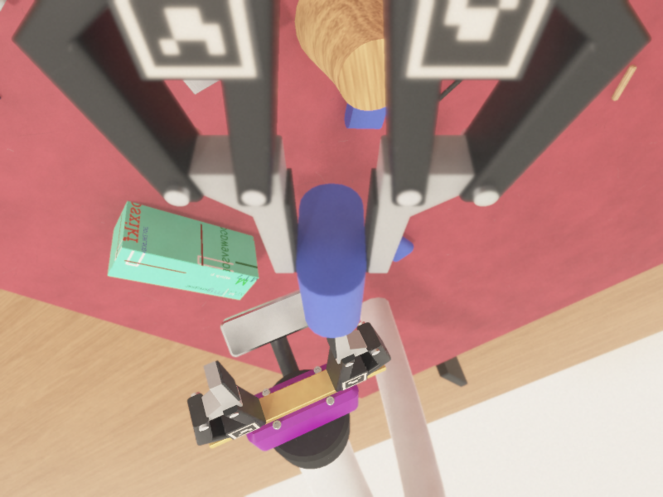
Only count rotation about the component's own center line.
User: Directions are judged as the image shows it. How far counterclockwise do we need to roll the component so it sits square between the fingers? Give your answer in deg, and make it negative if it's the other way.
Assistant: 0
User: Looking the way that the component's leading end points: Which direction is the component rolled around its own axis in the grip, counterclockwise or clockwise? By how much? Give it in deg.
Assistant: 0°
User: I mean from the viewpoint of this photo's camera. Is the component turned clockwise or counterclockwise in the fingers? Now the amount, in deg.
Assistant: 0°
